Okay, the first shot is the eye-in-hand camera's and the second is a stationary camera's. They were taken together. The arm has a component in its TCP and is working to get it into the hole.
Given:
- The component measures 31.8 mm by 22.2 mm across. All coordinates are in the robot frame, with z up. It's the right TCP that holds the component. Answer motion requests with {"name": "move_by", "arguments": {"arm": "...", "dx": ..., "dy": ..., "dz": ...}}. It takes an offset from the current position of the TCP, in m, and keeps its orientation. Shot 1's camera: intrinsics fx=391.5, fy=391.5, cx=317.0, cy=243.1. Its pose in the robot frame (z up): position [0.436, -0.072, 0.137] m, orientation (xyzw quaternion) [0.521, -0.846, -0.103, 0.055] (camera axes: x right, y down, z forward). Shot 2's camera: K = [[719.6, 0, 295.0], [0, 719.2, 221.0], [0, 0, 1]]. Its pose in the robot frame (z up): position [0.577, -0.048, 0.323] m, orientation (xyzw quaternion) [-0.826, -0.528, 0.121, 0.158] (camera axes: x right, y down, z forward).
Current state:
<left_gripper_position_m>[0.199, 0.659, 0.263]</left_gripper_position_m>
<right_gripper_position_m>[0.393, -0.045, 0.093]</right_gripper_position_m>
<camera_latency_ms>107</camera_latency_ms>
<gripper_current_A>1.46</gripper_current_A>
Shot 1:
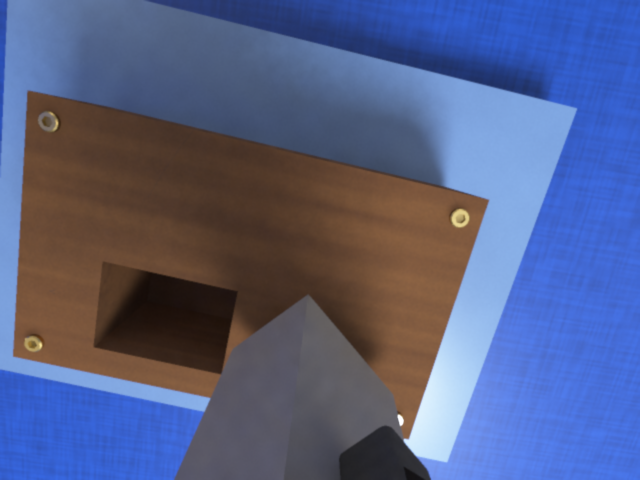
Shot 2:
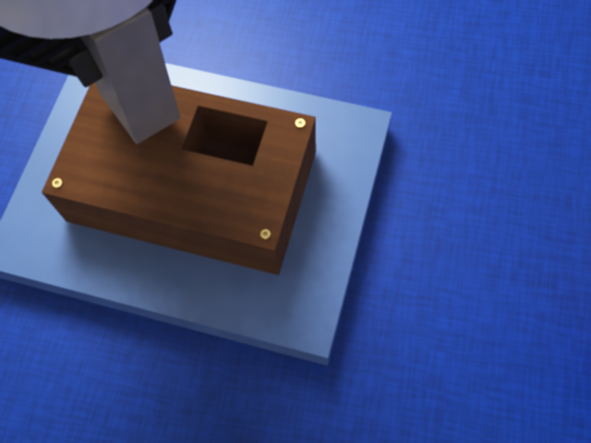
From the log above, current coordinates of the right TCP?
[0.393, -0.045, 0.093]

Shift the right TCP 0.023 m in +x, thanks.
{"name": "move_by", "arguments": {"arm": "right", "dx": 0.023, "dy": 0.000, "dz": 0.000}}

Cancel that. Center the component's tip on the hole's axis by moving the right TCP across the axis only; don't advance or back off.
{"name": "move_by", "arguments": {"arm": "right", "dx": 0.025, "dy": 0.029, "dz": 0.000}}
